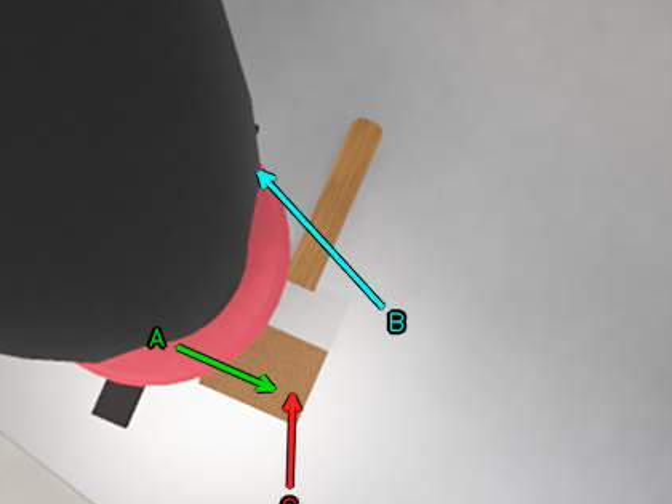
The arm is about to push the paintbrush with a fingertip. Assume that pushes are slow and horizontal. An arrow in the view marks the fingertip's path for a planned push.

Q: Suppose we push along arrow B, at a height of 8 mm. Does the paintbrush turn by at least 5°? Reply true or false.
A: true
